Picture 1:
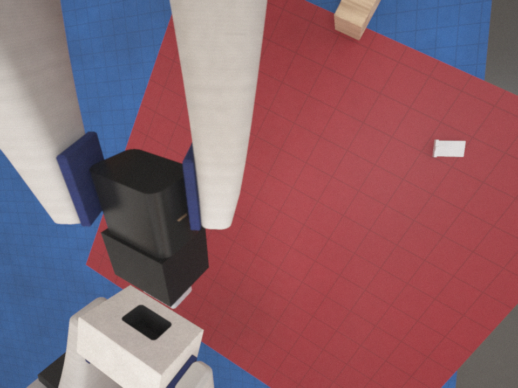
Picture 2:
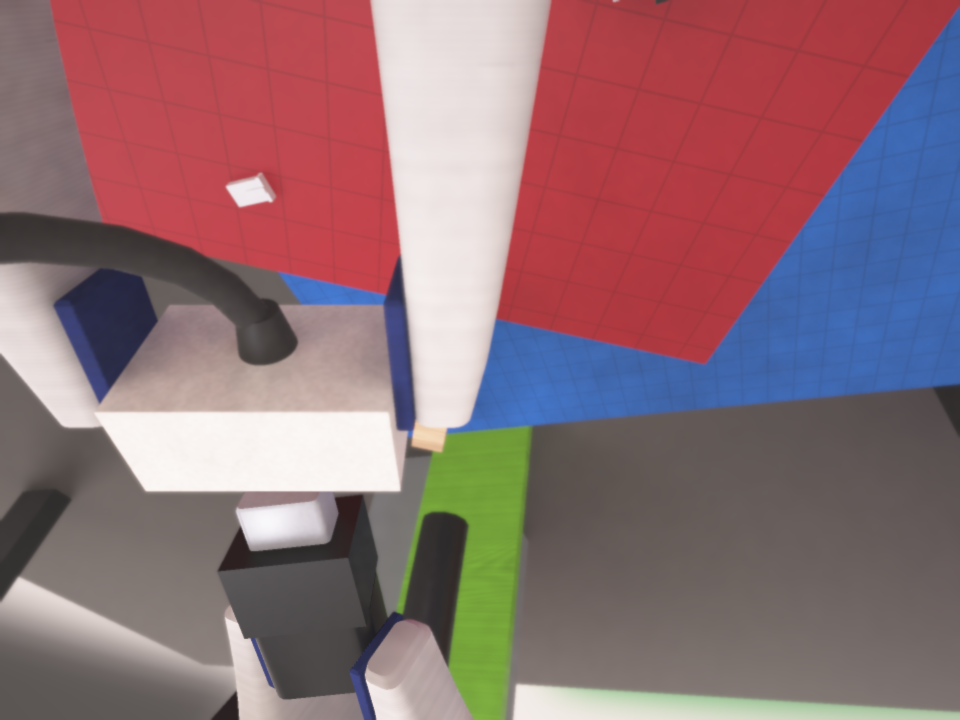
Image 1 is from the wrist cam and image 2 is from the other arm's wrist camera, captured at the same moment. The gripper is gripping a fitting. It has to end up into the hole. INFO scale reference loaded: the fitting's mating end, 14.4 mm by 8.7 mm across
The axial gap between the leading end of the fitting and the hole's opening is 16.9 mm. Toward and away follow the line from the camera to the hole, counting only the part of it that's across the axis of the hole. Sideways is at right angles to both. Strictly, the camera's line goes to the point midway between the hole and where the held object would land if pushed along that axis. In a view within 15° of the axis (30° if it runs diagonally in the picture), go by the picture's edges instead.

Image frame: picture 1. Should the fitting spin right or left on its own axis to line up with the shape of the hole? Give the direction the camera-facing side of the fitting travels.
Right

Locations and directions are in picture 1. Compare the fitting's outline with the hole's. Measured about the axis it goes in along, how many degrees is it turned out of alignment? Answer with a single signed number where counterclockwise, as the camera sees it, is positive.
-3 degrees

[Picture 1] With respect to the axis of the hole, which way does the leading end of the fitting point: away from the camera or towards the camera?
Away

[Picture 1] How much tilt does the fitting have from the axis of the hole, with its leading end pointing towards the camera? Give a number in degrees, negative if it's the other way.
-10

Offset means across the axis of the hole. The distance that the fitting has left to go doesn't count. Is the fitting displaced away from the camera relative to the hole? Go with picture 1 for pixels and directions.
No

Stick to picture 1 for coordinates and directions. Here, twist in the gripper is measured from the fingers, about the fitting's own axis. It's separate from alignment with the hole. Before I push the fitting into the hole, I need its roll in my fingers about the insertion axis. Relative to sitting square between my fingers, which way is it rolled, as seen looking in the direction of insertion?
Clockwise

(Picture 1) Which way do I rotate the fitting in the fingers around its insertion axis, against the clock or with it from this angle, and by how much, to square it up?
Against the clock, 29°

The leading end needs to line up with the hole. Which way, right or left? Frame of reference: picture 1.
Left

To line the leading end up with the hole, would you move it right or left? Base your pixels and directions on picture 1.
Left

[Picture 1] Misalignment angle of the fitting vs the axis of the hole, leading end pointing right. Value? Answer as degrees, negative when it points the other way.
14

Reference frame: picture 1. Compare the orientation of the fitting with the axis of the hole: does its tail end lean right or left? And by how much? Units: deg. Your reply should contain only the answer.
14° left

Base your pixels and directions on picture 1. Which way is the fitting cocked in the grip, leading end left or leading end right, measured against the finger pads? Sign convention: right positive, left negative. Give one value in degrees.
0
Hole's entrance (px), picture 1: (147, 321)
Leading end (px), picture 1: (167, 290)
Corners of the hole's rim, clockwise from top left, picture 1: (119, 318), (140, 303), (173, 324), (154, 342)
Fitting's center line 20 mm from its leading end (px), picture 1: (157, 244)
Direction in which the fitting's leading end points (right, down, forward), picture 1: [-0.03, 0.83, 0.55]
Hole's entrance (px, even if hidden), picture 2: (294, 425)
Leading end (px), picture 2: (282, 489)
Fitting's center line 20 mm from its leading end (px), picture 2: (309, 574)
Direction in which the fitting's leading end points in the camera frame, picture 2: [-0.10, -0.90, -0.42]
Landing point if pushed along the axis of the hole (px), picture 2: (257, 424)
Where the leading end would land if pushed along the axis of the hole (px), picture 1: (160, 329)
